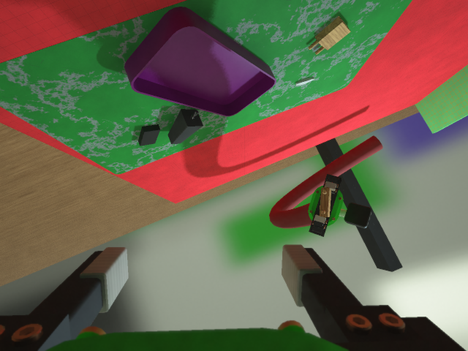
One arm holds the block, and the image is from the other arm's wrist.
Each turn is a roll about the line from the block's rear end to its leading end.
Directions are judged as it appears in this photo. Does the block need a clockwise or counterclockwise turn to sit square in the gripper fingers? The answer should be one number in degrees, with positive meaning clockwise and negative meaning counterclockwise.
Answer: 12.6
